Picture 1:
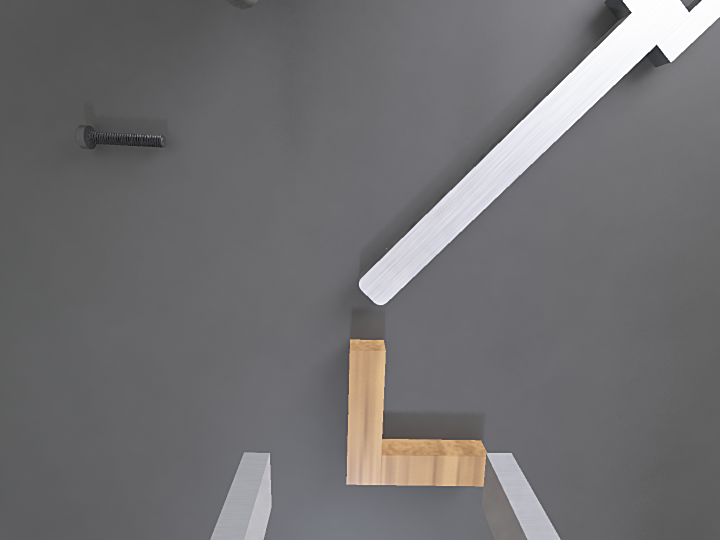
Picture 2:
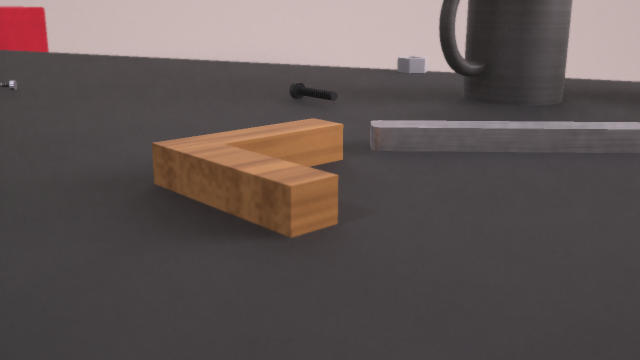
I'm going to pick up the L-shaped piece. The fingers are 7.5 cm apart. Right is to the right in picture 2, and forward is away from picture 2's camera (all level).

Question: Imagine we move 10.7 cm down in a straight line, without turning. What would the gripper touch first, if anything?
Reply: The table
